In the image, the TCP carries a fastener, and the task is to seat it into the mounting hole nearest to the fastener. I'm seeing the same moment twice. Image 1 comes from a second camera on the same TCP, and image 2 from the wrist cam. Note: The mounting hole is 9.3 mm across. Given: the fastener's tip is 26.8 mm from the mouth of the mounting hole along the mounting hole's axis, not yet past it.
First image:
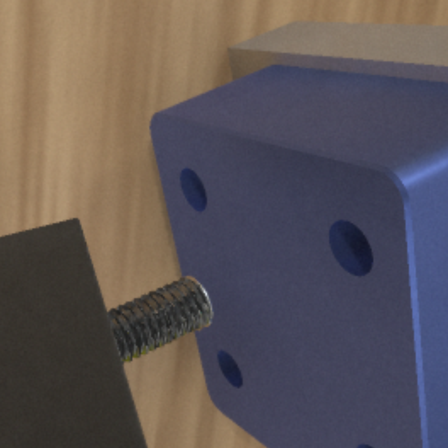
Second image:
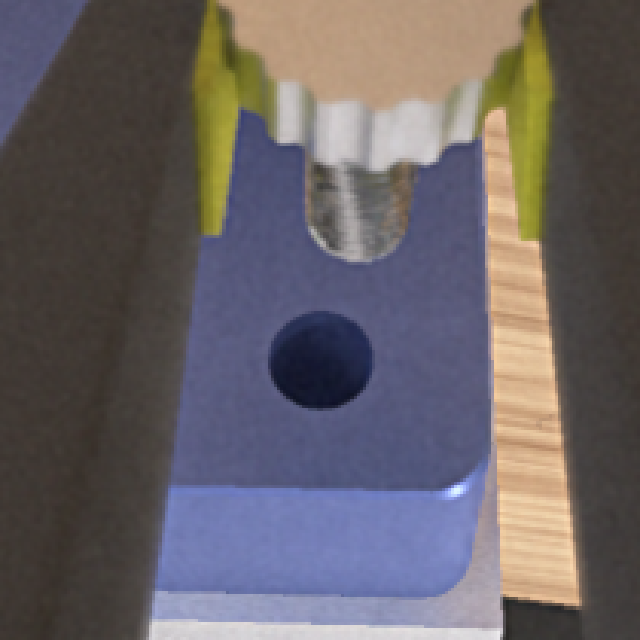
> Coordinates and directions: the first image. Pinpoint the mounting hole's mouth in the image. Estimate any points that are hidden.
[350, 248]

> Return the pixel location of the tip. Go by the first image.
[198, 300]

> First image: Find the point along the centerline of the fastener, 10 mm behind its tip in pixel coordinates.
[138, 327]

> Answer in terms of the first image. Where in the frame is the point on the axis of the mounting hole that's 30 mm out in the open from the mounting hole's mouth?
[184, 329]

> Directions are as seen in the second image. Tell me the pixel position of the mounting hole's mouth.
[320, 359]

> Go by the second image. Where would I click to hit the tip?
[358, 215]

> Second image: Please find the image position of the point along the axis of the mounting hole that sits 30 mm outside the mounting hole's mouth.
[313, 197]

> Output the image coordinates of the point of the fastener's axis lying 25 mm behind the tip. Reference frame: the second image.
[371, 31]

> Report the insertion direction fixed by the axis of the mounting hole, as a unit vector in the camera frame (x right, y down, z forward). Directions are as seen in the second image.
[0.03, 0.59, 0.80]

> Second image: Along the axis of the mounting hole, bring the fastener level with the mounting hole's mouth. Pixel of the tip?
[358, 358]

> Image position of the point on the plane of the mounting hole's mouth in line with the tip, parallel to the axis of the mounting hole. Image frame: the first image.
[347, 228]

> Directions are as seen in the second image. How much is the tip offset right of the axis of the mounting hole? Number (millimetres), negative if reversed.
3

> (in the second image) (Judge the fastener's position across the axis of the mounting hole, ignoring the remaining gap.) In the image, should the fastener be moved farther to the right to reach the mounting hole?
No

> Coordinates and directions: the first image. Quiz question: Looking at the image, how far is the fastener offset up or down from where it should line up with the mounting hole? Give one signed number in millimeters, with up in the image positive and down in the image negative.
+3 mm
